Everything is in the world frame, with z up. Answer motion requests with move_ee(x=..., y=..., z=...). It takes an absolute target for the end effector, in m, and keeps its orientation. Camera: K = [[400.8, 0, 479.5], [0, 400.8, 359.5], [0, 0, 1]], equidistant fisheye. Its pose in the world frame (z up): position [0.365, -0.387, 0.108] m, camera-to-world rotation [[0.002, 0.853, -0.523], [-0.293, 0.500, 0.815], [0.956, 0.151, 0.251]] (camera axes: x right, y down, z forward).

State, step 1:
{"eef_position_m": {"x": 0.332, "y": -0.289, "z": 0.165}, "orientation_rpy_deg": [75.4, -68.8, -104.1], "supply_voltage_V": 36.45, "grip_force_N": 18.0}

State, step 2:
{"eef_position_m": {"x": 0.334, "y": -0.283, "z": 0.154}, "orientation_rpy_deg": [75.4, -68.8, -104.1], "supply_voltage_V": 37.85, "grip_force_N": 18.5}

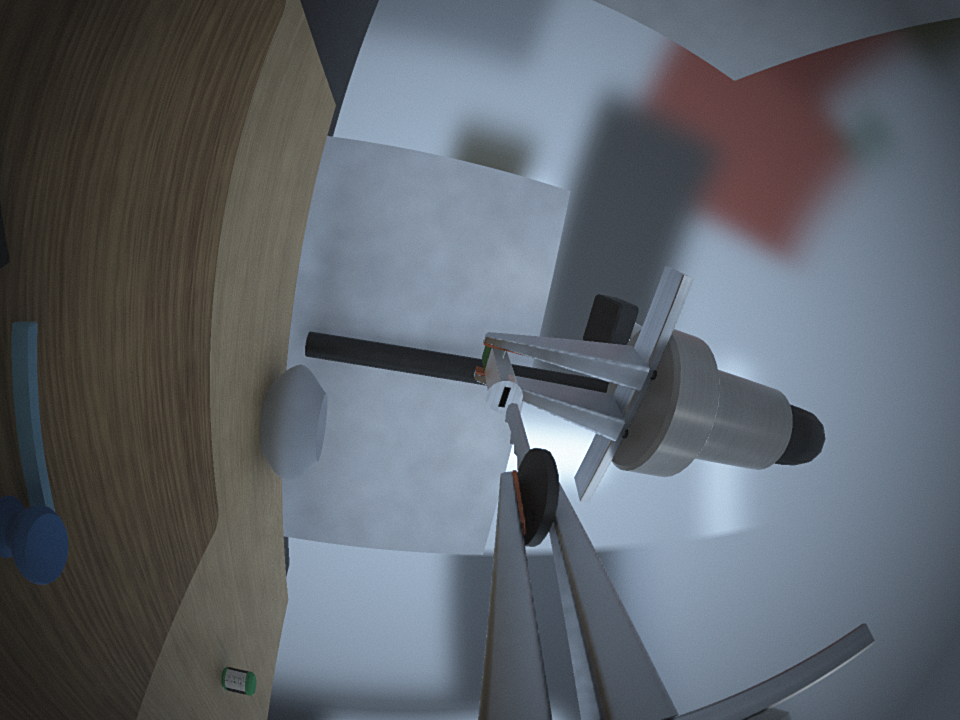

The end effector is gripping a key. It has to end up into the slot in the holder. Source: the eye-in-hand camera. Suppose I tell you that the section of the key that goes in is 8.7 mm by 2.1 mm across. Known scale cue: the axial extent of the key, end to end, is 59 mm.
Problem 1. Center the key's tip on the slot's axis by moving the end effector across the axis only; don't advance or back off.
move_ee(x=0.335, y=-0.281, z=0.154)

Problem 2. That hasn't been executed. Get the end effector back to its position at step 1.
move_ee(x=0.332, y=-0.289, z=0.165)

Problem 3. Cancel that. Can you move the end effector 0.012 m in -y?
move_ee(x=0.334, y=-0.295, z=0.154)
